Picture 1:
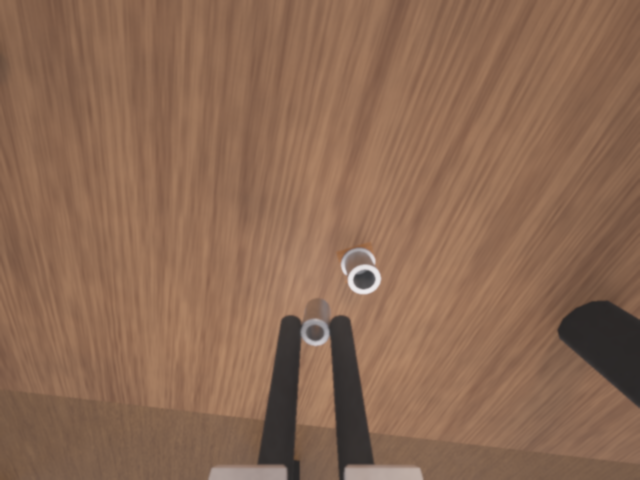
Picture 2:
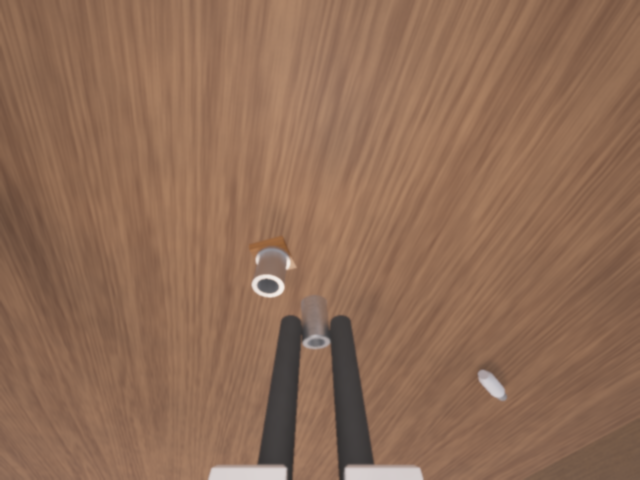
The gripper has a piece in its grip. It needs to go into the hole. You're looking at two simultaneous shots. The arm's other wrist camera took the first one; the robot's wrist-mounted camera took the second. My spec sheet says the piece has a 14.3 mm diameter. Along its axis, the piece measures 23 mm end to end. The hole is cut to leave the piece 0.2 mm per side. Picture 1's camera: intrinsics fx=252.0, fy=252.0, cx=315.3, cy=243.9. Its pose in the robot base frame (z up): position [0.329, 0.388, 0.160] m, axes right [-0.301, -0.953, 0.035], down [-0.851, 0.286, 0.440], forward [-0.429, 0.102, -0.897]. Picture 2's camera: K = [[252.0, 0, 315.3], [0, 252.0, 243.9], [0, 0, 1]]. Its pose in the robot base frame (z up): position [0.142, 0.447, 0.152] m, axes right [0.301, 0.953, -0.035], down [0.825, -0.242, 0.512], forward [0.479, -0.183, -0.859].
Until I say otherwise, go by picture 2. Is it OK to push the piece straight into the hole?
Not yet. Swing the piece's back end 4.3 degrees to the left and 5.6 degrees toward the viewer, pivoting on its leading end. Move the piece 28 mm to the left and 12 mm away from the viewer. Then slide it straight in.
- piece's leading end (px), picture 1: [317, 309]
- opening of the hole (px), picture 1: [364, 279]
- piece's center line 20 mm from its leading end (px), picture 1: [315, 329]
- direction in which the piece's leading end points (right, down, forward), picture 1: [0.06, -0.23, 0.97]
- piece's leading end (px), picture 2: [313, 302]
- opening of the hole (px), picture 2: [268, 286]
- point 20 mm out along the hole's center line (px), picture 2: [262, 311]
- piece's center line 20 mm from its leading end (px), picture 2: [316, 336]
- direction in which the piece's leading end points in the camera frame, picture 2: [-0.06, -0.69, 0.72]
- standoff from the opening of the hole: 20 mm
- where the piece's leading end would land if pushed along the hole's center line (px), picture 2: [314, 276]
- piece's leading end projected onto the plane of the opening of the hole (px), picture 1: [317, 291]

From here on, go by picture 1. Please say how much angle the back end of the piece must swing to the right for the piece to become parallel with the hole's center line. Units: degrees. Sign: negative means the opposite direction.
+2.3
